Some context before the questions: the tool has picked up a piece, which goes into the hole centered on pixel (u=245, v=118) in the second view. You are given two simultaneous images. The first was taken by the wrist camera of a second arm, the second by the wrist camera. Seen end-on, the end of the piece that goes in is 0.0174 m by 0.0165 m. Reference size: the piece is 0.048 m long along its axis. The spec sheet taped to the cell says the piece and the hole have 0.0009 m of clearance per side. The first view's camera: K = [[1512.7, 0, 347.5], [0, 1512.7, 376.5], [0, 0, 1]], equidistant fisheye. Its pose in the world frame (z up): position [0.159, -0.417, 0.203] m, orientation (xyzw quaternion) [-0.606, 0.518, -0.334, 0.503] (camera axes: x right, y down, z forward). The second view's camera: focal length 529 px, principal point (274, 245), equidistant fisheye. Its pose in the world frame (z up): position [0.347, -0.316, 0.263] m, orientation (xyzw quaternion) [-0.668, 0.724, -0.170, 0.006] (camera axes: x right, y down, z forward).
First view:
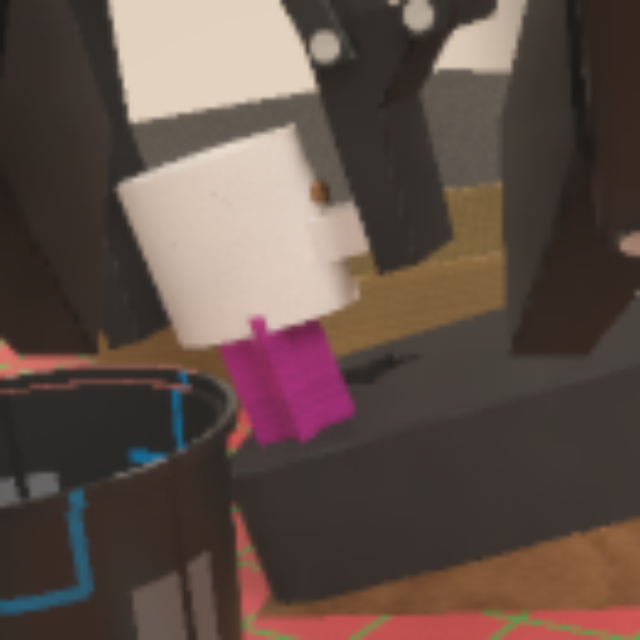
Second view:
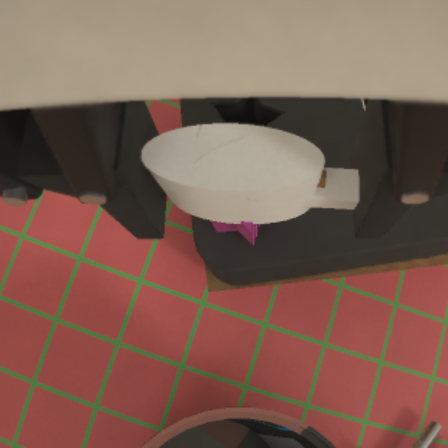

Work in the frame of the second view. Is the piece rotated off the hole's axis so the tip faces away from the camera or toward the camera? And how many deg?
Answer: Away, 4°
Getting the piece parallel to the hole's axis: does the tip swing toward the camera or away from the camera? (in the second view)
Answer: Toward
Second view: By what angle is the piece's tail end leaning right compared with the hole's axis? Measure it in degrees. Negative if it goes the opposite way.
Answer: 0
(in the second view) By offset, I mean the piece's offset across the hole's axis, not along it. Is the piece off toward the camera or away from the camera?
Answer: toward the camera
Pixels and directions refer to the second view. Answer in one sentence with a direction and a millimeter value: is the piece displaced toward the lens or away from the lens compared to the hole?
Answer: It is displaced 29.5 mm toward the lens.
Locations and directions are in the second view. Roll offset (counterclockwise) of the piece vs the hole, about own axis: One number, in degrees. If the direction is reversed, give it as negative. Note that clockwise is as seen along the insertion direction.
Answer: -12
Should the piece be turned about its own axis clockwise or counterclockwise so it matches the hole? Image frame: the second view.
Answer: Counterclockwise
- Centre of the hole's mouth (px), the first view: (364, 372)
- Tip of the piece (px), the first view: (309, 424)
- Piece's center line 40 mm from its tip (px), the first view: (221, 204)
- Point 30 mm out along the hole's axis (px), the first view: (309, 220)
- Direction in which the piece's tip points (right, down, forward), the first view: [0.35, 0.90, 0.27]
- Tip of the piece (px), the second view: (245, 214)
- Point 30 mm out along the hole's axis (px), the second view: (237, 62)
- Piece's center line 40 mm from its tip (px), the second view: (234, 170)
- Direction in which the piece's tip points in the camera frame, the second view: [0.00, 0.16, 0.99]
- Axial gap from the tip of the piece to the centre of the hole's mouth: 0.7 mm
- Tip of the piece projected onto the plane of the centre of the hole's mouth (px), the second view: (245, 215)
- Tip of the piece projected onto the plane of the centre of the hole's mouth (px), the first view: (310, 428)
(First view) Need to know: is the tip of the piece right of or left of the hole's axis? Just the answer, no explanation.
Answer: Left
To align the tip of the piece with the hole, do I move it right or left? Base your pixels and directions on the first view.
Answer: Right
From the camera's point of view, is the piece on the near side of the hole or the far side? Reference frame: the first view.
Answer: The near side.
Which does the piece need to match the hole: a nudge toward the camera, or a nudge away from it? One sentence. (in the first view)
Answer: It needs a nudge away from the camera.
